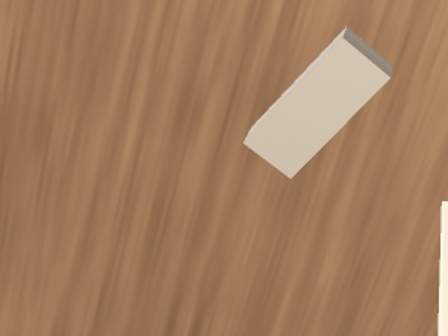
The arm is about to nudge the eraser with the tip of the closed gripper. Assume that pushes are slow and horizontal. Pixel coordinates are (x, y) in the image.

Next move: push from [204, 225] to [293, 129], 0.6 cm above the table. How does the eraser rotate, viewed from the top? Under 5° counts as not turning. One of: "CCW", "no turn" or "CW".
no turn
